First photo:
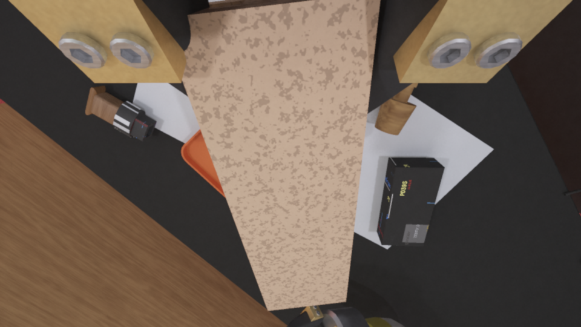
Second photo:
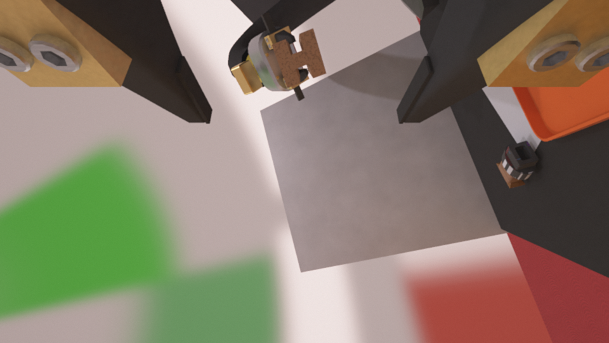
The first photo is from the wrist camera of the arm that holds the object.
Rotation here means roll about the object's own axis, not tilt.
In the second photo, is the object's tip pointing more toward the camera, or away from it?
toward

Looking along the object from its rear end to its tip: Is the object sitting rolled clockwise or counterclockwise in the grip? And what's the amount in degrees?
counterclockwise, 4°

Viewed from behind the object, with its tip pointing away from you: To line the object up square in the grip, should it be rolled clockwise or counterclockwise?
clockwise

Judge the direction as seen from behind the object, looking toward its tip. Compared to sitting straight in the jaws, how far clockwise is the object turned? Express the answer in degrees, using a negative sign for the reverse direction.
-4

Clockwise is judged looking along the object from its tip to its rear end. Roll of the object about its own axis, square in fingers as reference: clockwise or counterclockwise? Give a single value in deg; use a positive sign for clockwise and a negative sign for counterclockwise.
4
